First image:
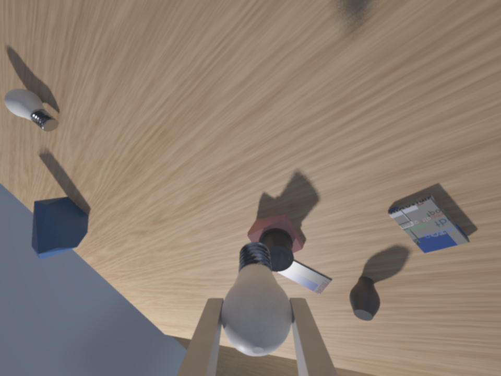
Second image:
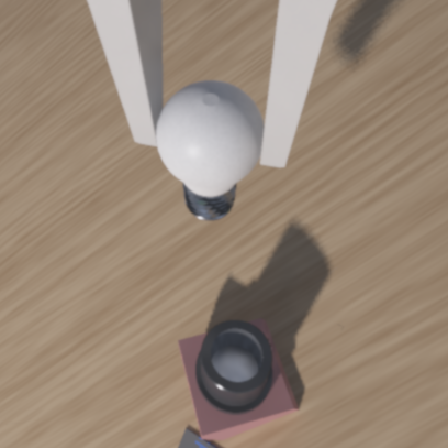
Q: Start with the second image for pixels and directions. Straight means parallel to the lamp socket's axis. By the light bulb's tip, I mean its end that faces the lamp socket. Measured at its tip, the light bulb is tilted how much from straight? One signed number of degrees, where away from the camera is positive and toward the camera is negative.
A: +6°
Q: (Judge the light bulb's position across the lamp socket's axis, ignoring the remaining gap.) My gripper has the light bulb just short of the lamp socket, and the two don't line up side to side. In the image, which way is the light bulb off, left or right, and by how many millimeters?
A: Left, 12.7 mm
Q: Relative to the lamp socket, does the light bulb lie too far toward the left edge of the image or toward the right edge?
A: It lies too far toward the left edge.
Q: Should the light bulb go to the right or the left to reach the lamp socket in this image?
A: The right
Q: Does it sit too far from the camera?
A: Yes.
